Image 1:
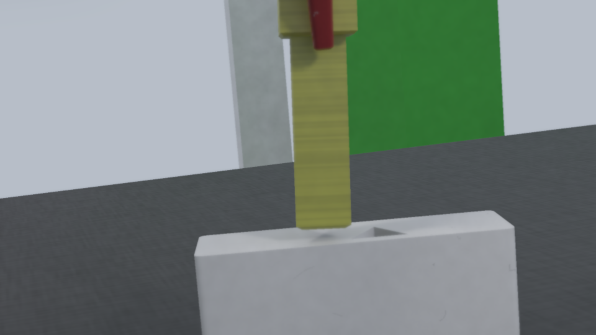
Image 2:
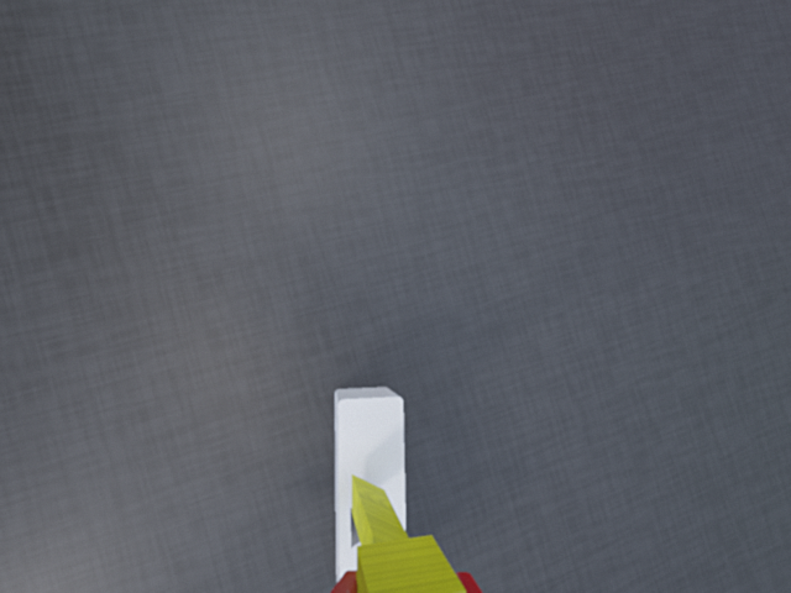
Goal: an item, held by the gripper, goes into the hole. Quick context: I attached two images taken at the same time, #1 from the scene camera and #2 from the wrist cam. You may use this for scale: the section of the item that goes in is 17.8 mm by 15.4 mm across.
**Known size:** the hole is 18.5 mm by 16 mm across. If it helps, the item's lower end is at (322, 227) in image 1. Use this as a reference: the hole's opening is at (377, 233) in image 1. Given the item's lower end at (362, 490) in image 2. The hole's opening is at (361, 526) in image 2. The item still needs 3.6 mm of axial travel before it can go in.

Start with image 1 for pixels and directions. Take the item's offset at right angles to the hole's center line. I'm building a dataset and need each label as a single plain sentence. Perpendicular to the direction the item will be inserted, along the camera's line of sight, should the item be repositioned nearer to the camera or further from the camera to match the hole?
It should be repositioned further from the camera.
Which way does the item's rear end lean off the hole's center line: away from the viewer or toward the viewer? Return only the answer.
Away
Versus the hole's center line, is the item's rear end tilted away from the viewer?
Yes
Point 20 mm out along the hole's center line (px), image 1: (373, 173)
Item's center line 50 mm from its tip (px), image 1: (317, 73)
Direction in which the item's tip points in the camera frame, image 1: [0.03, 0.99, 0.10]
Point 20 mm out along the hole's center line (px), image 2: (367, 549)
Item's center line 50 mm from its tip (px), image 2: (386, 554)
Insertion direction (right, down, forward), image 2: [-0.18, 0.08, 0.98]
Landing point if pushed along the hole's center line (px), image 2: (361, 488)
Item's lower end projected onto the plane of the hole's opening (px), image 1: (323, 238)
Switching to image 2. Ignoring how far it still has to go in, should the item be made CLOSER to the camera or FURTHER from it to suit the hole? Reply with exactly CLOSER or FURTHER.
FURTHER
